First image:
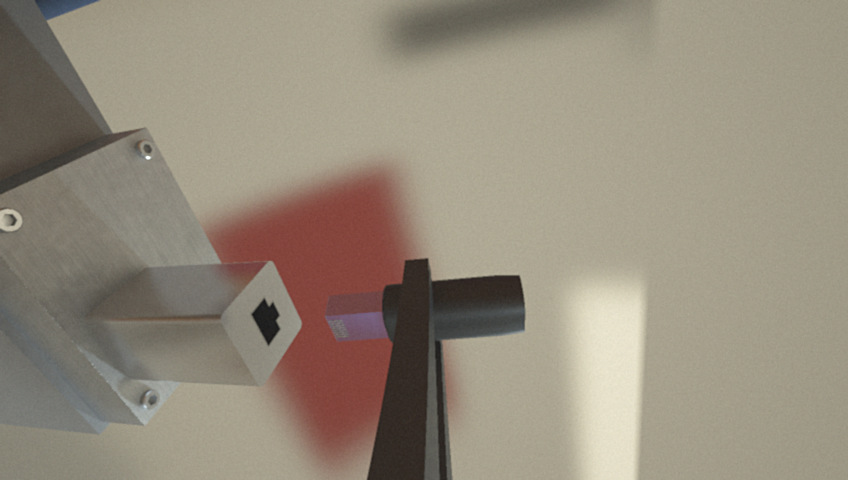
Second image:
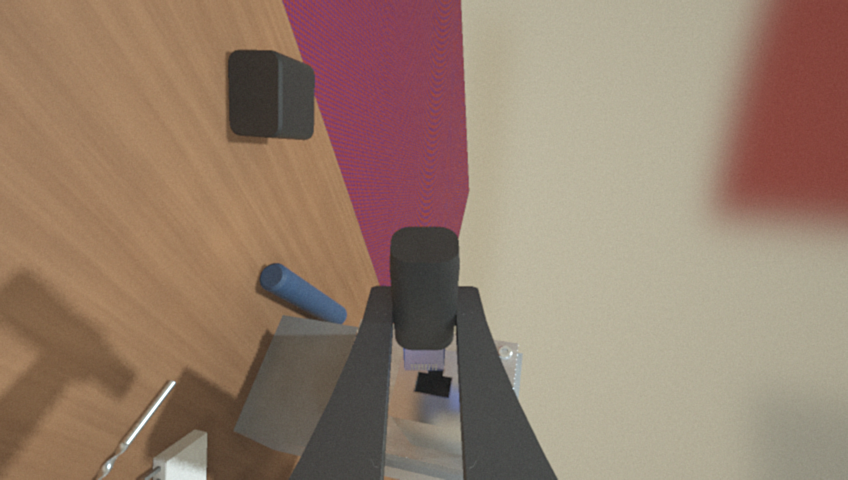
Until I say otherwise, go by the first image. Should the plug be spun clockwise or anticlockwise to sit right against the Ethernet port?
clockwise

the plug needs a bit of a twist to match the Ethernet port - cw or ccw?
cw

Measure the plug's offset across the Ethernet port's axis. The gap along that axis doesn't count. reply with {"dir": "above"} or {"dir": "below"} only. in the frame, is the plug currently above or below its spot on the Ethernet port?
{"dir": "above"}

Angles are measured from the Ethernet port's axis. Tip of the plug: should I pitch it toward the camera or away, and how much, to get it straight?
Away, 11.7°

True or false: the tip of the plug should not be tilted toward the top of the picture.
False
